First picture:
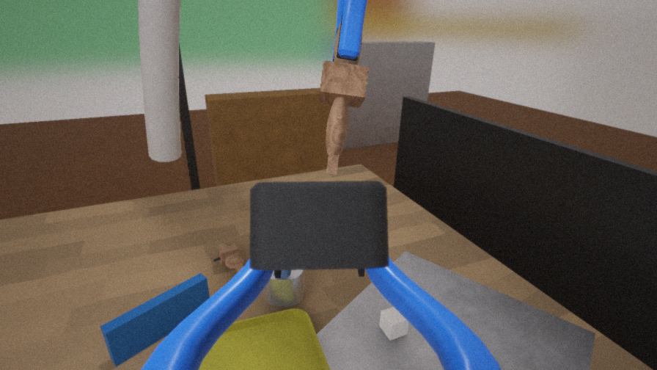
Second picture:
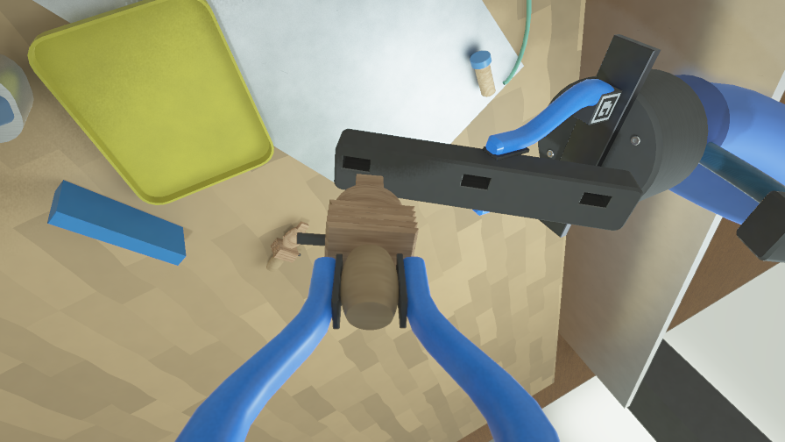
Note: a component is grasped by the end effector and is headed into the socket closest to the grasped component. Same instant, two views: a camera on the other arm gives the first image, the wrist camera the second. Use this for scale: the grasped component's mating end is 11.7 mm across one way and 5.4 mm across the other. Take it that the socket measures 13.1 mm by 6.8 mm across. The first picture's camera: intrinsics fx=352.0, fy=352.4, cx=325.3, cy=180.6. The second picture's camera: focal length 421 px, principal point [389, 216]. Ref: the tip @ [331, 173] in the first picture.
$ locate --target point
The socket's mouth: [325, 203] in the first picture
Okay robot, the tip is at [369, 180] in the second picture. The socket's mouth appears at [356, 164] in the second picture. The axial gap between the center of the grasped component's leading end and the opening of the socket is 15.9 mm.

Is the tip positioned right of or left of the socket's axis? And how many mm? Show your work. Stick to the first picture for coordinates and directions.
Tip at [331, 173], socket at [325, 203]
Gap along the axis ≈ 15.9 mm
Pushed straight in, it lands at [331, 203]
Its miss has a component of 6.1 px right
Scale that way ≈ 1.8 px/mm
Offset = 6.1 / 1.8 = 3.4 mm
=> right, 3.4 mm
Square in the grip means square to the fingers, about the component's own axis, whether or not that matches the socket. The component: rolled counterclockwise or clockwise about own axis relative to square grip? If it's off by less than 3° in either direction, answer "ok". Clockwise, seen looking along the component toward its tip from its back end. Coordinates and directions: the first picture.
clockwise
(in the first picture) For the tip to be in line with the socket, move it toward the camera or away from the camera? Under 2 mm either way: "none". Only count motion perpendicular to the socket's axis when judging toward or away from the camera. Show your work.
The first picture: tip at [331, 173], socket at [325, 203]
The second picture: tip at [369, 180], socket at [356, 164]
Let g be the gap along the axis, d the offset away from the first picture's camera, and s the offset to the right in the first picture
s ≈ 3.4 mm
In the first picture it looks 16.2 mm out along the axis: 1.0 g - 0.03 d = 16.2
In the second picture it looks 7.6 mm across the axis (right is positive): -0.99 d - 0.16 s = 7.6
Solving: g = 16.0 mm, d = -8.2 mm
=> away
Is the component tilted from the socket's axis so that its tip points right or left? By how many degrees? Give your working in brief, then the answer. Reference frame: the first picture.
Tip at [331, 173]
50 mm back along its center line: [343, 82]
If it were straight, that would be at [329, 85]
The difference has a component of 13.1 px right
At about 1.81 px/mm, that's 13.1 / 1.81 = 7.2 mm
Its back end leans asin(7.2 / 50) = 8° that way, so its tip points left
=> left, 8°
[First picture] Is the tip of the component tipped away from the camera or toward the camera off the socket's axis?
away
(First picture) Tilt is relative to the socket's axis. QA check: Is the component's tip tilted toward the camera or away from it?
The tip is tilted 7° away from the camera.
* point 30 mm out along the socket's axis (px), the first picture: [324, 151]
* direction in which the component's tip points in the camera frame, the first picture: [-0.13, 0.99, 0.03]
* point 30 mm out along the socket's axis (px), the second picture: [344, 202]
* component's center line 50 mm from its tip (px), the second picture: [369, 246]
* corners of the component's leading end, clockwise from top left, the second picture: [357, 173], [382, 176], [381, 186], [356, 184]
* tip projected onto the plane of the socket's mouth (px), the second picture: [373, 161]
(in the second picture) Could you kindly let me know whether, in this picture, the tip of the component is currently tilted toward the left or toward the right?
The tip is tilted toward the left.
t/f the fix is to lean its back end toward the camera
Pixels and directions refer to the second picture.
false
